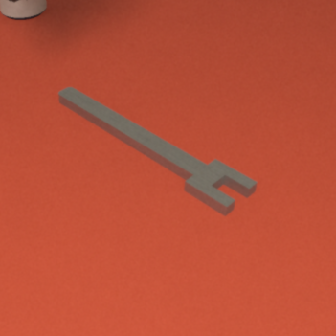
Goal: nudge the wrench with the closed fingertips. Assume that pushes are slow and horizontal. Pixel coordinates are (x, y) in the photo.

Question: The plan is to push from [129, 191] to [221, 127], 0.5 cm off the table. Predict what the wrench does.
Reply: It slides, and turns counterclockwise by about 35° (seen from above).

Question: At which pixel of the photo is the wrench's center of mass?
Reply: [149, 144]

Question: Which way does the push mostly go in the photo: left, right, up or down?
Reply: right
